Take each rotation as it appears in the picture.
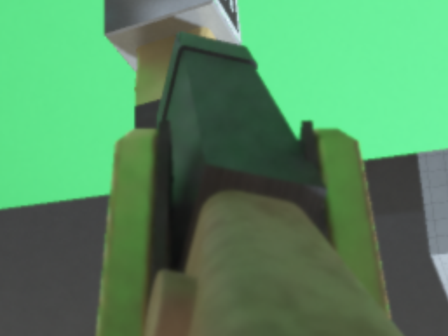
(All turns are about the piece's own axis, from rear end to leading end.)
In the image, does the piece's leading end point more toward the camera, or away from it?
Away
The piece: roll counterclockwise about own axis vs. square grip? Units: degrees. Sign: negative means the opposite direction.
-14
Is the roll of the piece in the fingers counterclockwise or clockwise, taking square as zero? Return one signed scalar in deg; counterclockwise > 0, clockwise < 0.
-14
